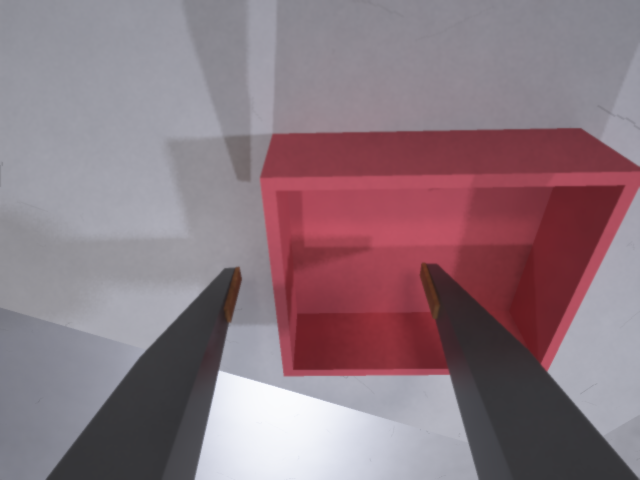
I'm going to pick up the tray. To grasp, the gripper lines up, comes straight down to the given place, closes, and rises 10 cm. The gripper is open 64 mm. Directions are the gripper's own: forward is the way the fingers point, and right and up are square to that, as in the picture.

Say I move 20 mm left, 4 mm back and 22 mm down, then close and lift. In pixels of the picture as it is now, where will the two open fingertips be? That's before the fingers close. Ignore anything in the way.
(195, 325) and (362, 321)

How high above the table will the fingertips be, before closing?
27 mm

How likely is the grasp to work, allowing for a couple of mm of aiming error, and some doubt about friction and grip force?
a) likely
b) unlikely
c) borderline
a

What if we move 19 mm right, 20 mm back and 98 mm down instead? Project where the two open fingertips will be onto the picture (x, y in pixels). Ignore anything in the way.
(305, 463) and (445, 462)

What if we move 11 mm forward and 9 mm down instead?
(249, 271) and (412, 267)

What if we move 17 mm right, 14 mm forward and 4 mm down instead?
(292, 256) and (456, 253)

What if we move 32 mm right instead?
(331, 270) and (512, 266)
